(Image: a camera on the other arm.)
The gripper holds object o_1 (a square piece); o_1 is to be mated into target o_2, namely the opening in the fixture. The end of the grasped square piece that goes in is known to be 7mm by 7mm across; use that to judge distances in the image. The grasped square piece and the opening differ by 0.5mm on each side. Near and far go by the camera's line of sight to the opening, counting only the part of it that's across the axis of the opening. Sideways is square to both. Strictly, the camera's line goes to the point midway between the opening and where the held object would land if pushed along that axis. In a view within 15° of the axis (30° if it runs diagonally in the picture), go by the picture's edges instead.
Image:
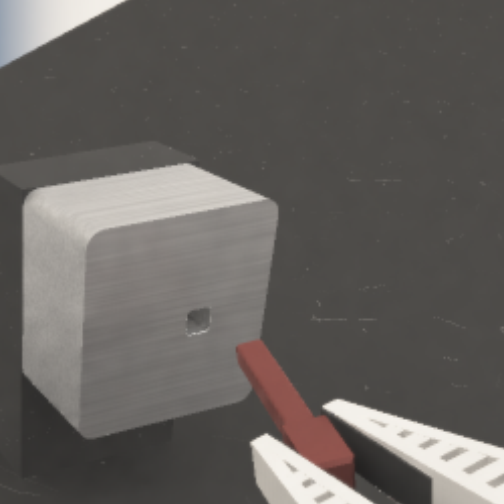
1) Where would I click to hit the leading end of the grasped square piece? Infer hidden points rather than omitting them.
(249, 351)

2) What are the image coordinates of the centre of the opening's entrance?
(198, 321)

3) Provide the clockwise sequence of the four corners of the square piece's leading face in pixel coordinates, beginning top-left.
(236, 345), (259, 339), (262, 358), (239, 363)

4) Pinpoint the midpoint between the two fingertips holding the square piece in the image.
(296, 441)

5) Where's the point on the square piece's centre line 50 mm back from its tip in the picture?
(324, 466)

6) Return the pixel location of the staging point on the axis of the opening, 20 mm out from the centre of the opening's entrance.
(240, 350)

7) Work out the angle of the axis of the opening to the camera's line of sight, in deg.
44°

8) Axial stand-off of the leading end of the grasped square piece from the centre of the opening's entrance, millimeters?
26.7 mm

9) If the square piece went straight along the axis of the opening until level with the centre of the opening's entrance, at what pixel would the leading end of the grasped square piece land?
(191, 312)

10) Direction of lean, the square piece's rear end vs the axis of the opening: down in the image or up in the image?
down

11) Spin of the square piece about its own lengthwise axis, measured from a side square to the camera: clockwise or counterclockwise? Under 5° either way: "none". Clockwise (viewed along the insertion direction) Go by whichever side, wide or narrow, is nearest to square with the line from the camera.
clockwise

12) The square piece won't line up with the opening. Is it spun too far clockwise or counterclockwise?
It's spun 14° too far counterclockwise.

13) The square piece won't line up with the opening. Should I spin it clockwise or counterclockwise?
Spin it 14° clockwise.

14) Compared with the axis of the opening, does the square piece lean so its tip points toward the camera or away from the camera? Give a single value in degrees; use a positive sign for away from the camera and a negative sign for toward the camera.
13

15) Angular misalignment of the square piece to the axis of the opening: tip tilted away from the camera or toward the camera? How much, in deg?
away, 13°

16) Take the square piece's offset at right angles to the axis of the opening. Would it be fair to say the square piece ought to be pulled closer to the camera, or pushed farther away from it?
pushed
